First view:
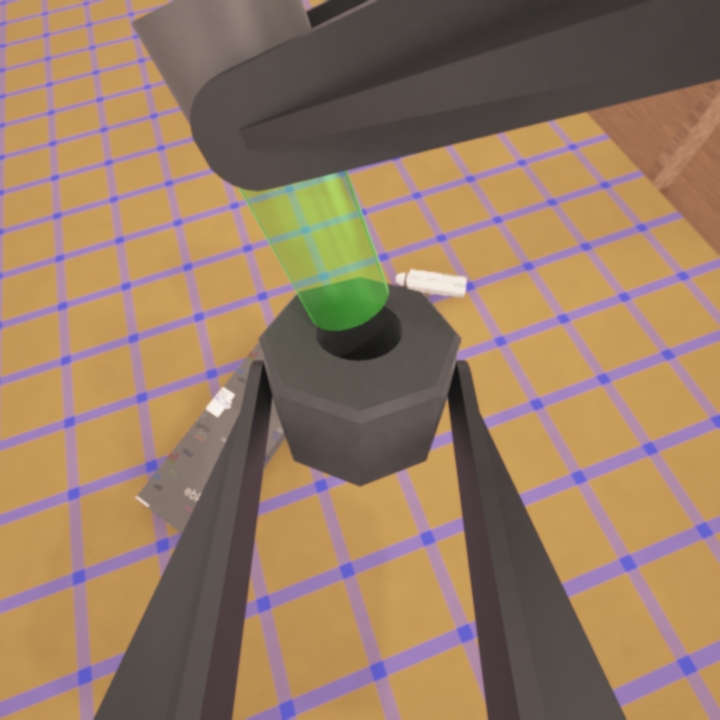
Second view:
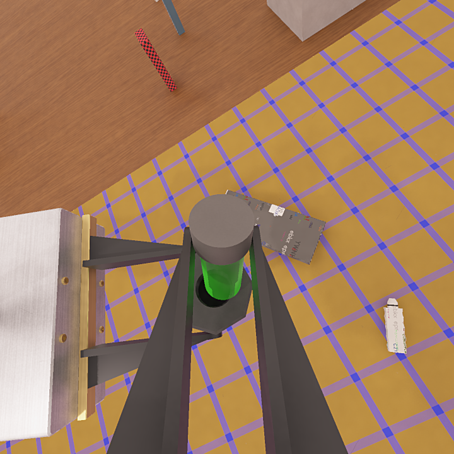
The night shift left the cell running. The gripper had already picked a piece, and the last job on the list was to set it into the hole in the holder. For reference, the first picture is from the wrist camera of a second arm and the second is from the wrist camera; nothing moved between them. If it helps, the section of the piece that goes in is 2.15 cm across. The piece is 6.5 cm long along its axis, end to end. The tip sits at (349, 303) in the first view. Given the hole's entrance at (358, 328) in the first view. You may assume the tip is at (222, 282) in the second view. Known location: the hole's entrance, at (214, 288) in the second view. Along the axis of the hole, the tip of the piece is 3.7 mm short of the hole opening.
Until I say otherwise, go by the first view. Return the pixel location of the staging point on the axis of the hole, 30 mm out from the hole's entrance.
(358, 220)

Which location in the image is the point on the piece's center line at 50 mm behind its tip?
(255, 93)

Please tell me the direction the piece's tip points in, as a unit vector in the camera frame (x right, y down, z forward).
[0.32, 0.65, 0.69]

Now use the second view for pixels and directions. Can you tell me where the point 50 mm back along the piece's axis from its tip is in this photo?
(222, 238)

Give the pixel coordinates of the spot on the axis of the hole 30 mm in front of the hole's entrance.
(213, 285)

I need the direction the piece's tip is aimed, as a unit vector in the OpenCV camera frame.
[0.00, 0.56, 0.83]

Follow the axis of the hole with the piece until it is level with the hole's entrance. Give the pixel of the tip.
(222, 283)

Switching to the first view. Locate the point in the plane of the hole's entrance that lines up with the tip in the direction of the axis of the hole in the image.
(350, 314)

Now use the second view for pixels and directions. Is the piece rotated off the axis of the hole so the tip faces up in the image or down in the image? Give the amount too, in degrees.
Down, 18°

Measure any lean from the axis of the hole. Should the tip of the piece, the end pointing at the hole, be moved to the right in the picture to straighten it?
No

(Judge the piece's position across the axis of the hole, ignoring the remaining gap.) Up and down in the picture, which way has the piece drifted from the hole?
Up

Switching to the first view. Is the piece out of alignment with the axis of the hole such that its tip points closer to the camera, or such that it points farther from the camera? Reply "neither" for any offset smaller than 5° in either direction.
neither
